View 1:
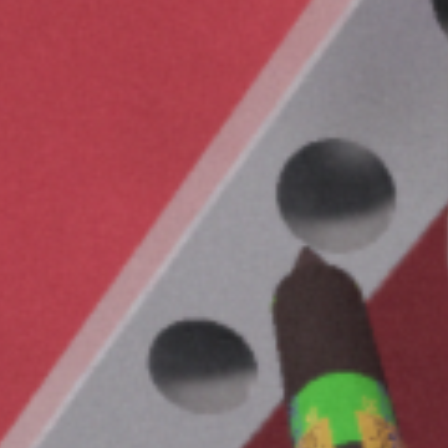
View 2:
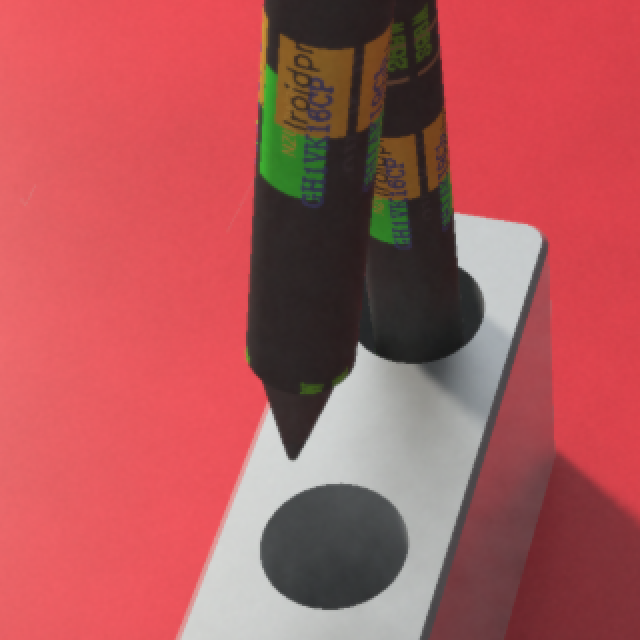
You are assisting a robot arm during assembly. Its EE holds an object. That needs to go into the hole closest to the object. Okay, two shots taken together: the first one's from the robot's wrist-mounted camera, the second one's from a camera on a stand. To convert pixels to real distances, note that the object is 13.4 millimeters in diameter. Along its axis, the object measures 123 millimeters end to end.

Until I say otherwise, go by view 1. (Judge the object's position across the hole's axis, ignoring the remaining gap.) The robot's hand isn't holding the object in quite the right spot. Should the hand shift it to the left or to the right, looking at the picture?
It should shift it to the right.

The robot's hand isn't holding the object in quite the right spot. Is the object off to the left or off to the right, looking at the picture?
It's off to the left.

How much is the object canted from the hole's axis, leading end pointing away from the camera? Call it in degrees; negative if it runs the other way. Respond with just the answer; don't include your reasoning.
3

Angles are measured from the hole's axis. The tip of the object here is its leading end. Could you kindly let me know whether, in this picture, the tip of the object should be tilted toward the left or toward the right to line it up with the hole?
The tip should be tilted toward the right.

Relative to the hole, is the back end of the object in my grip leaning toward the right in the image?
Yes

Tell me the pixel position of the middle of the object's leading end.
[305, 249]

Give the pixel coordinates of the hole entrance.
[336, 197]

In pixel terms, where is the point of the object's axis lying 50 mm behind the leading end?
[340, 415]

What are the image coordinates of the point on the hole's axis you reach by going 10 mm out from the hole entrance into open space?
[331, 222]

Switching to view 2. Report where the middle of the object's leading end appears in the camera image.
[292, 456]

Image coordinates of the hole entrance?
[334, 545]

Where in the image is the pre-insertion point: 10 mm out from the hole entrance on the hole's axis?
[326, 504]

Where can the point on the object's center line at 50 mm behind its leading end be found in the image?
[315, 167]

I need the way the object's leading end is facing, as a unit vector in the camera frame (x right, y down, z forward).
[-0.09, 0.67, 0.73]

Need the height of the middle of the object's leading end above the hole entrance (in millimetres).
22 mm

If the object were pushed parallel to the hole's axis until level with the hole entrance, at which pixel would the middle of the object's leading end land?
[310, 549]

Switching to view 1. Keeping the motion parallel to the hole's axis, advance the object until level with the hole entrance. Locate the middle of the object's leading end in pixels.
[317, 193]

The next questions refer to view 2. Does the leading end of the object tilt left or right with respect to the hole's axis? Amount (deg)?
left, 10°
